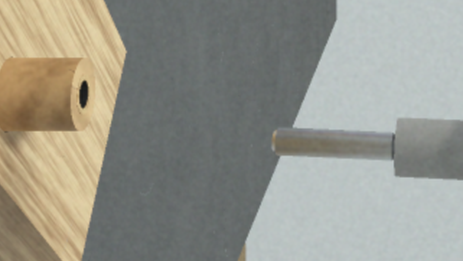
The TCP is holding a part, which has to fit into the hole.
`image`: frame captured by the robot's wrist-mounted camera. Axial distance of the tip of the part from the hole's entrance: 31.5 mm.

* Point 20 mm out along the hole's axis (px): x=210, y=94
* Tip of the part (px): x=273, y=140
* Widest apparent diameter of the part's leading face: 20 px
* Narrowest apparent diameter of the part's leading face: 4 px
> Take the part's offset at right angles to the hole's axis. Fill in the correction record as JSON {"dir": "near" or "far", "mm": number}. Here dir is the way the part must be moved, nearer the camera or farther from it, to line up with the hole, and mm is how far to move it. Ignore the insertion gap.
{"dir": "far", "mm": 10}
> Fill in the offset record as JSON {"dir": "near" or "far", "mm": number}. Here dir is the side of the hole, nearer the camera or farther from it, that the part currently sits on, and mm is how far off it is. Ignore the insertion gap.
{"dir": "near", "mm": 10}
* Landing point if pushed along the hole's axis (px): x=57, y=140
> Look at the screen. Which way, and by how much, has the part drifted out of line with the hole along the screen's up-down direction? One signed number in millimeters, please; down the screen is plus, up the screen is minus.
+7 mm
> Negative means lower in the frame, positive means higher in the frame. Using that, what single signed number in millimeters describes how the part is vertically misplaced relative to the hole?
-7 mm
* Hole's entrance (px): x=83, y=94
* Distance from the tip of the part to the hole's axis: 12 mm
